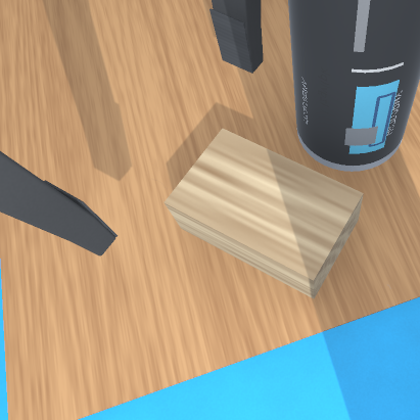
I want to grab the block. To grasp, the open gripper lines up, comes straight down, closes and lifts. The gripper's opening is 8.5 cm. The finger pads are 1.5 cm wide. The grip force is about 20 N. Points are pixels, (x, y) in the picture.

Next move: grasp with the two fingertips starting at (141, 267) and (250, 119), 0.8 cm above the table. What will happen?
It's held firmly, and lifts cleanly.
